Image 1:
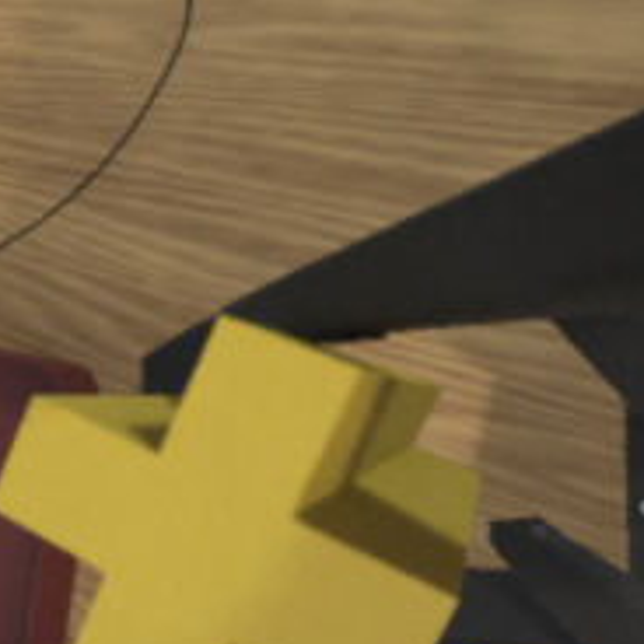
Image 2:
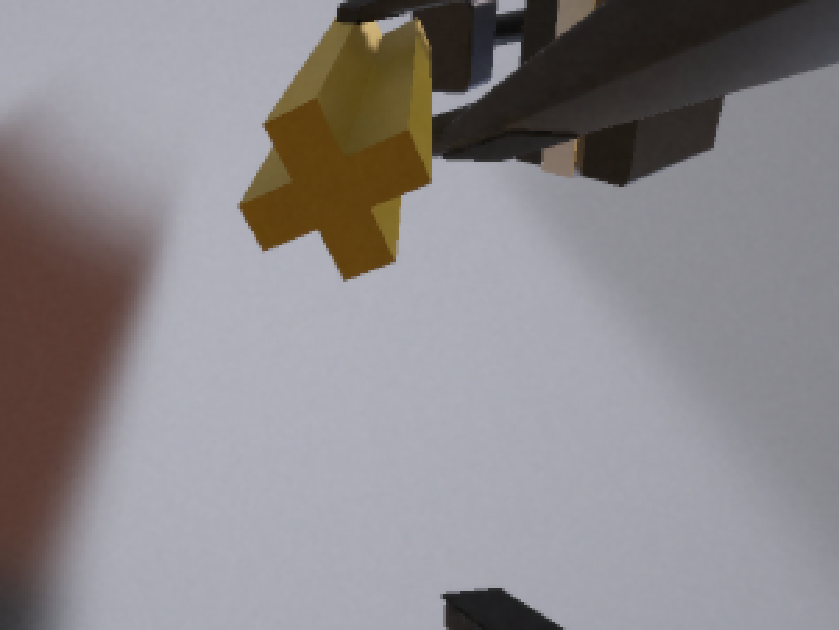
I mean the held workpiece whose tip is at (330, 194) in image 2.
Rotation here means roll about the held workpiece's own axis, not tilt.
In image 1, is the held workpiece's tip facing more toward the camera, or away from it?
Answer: away
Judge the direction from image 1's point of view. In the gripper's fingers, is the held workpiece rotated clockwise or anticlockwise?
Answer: clockwise
